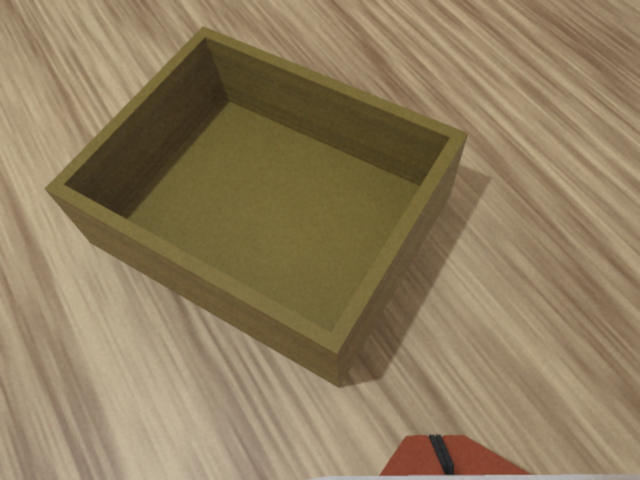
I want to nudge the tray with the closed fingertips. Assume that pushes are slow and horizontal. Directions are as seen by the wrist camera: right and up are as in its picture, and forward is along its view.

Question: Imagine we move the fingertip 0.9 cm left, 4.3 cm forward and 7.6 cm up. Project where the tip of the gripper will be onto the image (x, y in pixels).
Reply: [382, 186]

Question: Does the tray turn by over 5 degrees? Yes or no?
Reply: Yes

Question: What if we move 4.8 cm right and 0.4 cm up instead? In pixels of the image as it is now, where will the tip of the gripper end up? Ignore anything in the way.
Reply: [613, 441]

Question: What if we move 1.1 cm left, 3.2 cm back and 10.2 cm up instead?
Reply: [414, 31]
